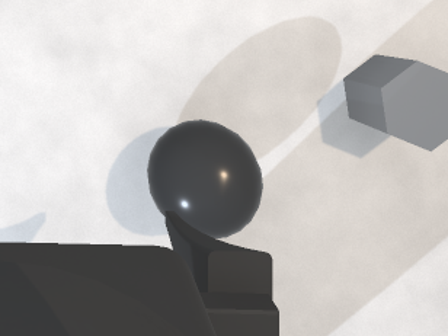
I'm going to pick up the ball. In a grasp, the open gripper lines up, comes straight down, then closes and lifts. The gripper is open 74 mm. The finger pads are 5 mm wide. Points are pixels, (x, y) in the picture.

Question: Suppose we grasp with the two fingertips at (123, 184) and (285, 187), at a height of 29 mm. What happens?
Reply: It's held firmly, and lifts cleanly.
